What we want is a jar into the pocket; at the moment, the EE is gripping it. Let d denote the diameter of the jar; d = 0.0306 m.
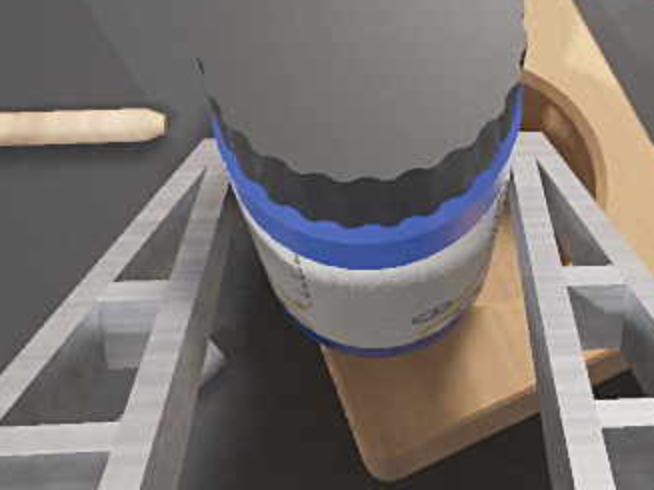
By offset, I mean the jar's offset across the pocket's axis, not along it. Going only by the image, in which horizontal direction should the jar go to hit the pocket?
Rightward
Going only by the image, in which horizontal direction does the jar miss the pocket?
Leftward
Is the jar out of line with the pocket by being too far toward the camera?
Yes
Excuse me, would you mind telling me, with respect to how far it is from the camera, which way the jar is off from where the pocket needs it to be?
Too near the camera
